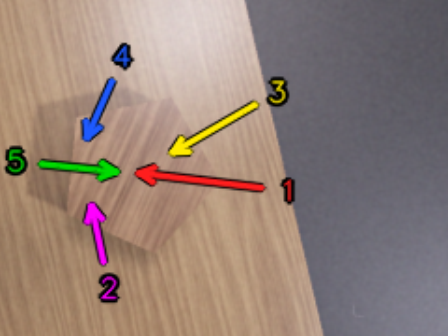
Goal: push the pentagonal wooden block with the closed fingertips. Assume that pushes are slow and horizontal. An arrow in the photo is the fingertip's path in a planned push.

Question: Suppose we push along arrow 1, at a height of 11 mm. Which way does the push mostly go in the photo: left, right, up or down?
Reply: left

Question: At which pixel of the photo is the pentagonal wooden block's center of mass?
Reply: [137, 173]

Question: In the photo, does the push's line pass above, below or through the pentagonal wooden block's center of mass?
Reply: Through it

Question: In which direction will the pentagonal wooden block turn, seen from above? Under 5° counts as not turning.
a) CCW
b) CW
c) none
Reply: c
